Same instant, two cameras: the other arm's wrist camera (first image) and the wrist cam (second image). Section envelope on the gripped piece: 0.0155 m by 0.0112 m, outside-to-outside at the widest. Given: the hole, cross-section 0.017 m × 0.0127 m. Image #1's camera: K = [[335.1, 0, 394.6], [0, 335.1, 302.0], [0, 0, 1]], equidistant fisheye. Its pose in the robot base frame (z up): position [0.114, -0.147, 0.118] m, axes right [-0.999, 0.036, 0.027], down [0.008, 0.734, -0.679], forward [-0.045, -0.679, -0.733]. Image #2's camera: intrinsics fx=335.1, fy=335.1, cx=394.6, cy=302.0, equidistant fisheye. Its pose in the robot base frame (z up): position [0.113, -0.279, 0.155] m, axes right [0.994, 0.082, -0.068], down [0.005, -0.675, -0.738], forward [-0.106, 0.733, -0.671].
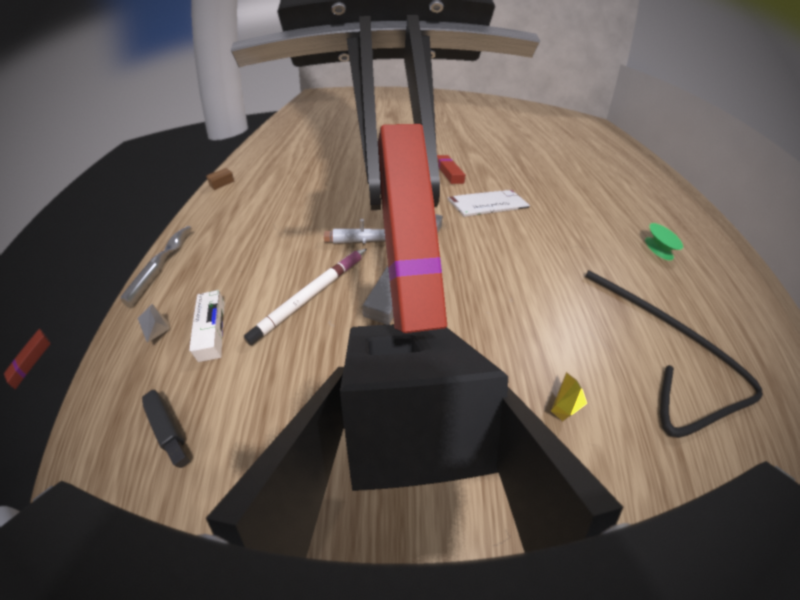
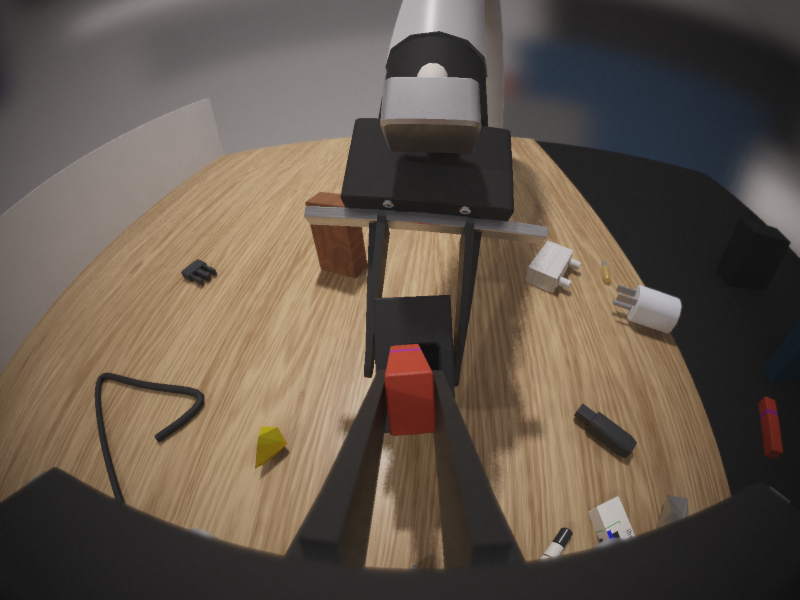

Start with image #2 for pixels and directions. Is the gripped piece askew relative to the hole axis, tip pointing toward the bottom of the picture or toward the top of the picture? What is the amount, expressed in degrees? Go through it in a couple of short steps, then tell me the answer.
Tip at [406, 364]
50 mm back along its center line: [410, 401]
If it were straight, that would be at [399, 375]
The difference has a component of 26.1 px toward the bottom of the picture
At about 4.09 px/mm, that's 26.1 / 4.09 = 6.4 mm
Its tail end leans asin(6.4 / 50) = 7° that way, so its tip points toward the top of the picture
Answer: Up, 7°
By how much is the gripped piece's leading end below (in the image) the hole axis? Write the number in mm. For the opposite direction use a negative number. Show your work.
Tip at [406, 364], hole at [423, 365]
Gap along the axis ≈ 3.8 mm
Pushed straight in, it lands at [406, 364]
Its miss has a component of 1.8 px toward the top of the picture
Scale that way ≈ 2.49 px/mm
Offset = 1.8 / 2.49 = 0.7 mm
Answer: -0.7
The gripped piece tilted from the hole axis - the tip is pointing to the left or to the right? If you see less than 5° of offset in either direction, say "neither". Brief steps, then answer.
Tip at [406, 364]
50 mm back along its center line: [410, 401]
If it were straight, that would be at [399, 375]
The difference has a component of 10.9 px to the right
At about 4.16 px/mm, that's 10.9 / 4.16 = 2.6 mm
Its tail end leans asin(2.6 / 50) = 3° that way, so its tip points to the left
Answer: neither
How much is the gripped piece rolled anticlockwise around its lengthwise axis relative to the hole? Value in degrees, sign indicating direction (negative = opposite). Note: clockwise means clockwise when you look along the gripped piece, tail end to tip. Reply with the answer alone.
2
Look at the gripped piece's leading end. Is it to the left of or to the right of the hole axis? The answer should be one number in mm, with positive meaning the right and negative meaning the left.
-7.0
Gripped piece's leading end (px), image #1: [419, 328]
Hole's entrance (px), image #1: [392, 343]
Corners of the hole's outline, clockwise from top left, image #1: [367, 338], [412, 335], [422, 350], [369, 354]
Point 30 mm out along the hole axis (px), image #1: [387, 227]
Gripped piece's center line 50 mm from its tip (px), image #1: [399, 146]
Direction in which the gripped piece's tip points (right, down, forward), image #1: [0.10, 0.99, 0.00]
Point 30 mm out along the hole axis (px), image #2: [426, 371]
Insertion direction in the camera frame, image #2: [0.06, 0.13, 0.99]
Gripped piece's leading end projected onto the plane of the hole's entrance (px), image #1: [419, 342]
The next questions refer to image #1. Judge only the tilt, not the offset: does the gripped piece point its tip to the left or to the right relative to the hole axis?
Right
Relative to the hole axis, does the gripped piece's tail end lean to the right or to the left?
Left
